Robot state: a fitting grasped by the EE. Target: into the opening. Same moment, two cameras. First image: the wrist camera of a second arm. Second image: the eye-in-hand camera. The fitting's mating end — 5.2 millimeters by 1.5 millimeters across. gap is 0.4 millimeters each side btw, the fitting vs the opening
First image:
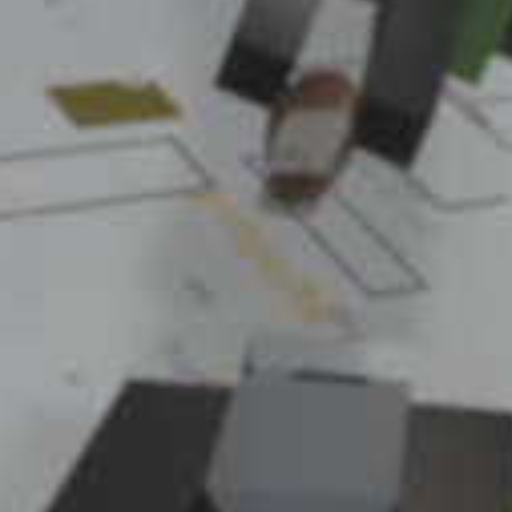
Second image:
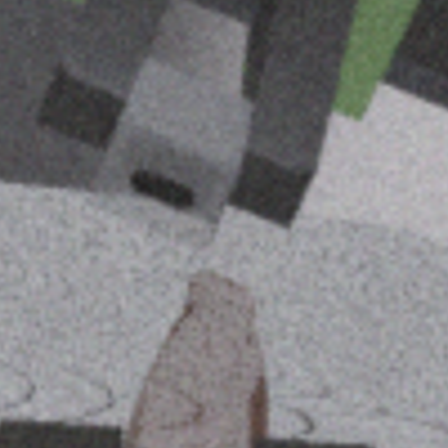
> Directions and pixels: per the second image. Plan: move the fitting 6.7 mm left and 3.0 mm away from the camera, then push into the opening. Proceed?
Yes. It's already straight, so go ahead.
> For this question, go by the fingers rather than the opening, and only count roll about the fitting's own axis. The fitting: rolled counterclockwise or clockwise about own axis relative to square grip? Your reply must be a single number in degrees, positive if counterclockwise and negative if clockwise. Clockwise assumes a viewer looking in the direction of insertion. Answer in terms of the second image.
-21
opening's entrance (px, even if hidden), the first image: [330, 387]
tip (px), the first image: [286, 208]
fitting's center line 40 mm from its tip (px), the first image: [324, 92]
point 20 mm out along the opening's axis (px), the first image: [351, 284]
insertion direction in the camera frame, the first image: [-0.10, 0.44, -0.89]
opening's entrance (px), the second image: [162, 189]
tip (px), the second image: [224, 286]
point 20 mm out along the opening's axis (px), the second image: [136, 272]
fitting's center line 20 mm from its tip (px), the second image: [202, 406]
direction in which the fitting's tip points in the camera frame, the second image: [0.10, -0.49, 0.87]
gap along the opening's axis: 25.9 mm
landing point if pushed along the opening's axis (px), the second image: [245, 176]
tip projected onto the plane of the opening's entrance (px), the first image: [246, 328]
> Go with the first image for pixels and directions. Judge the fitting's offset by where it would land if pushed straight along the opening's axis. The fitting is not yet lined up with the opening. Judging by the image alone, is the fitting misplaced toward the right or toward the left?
Toward the left
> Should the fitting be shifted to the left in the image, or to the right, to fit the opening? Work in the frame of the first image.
It should be shifted to the right.
